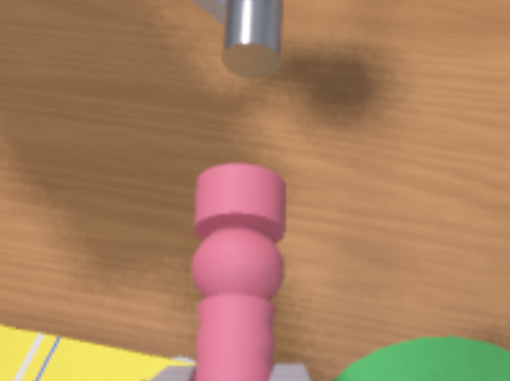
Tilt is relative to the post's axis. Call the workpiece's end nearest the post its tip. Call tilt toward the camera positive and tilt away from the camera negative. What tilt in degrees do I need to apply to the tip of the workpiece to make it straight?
-5°
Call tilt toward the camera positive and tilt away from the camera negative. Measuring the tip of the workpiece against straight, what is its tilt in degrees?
+5°
